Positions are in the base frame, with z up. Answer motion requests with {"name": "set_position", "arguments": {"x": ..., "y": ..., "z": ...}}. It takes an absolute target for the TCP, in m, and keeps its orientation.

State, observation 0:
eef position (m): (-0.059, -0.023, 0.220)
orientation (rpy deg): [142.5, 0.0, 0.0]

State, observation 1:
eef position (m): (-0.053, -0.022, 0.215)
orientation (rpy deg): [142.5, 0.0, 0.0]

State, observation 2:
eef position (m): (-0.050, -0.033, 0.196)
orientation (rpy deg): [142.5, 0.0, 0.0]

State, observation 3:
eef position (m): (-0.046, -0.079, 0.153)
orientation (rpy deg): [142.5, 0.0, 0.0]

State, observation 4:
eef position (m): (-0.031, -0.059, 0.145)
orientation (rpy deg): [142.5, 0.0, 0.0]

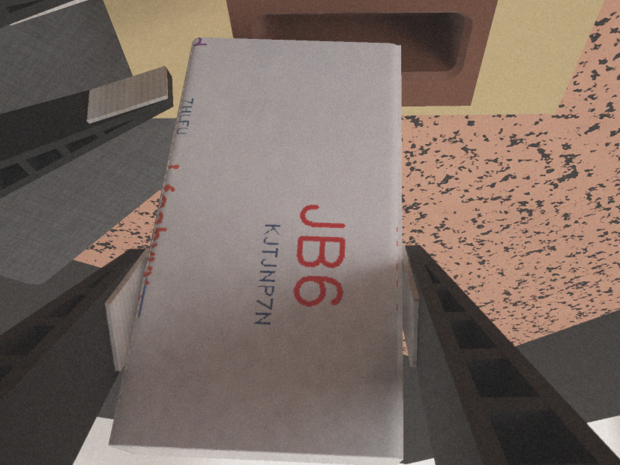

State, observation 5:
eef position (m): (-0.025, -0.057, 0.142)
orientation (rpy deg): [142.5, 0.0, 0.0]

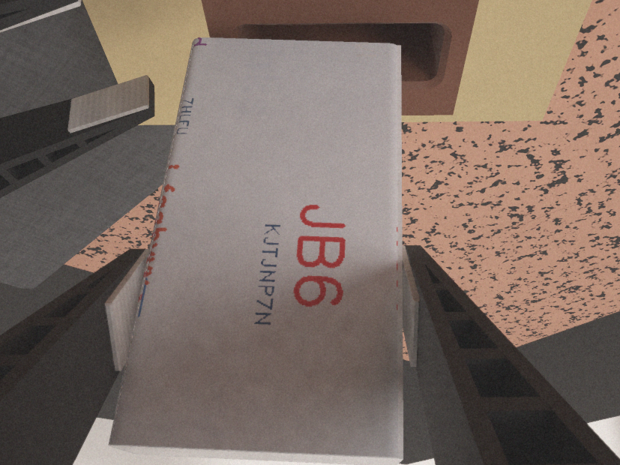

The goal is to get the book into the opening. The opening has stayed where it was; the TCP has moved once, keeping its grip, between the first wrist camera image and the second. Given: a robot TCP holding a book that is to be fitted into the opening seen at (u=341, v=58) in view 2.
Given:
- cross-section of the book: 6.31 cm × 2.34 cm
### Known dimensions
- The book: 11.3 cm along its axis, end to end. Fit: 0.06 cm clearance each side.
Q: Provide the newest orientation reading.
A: [142.5, 0.0, 0.0]

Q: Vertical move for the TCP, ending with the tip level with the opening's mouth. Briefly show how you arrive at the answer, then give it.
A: Now at (-0.025, -0.057, 0.142)
Move by (0.000, 0.000, -0.004)
x: -0.025 + 0.000 = -0.025
y: -0.057 + 0.000 = -0.057
z: 0.142 - 0.004 = 0.138
=> {"name": "set_position", "arguments": {"x": -0.025, "y": -0.057, "z": 0.138}}

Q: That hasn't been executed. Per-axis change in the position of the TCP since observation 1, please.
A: (0.028, -0.035, -0.073)
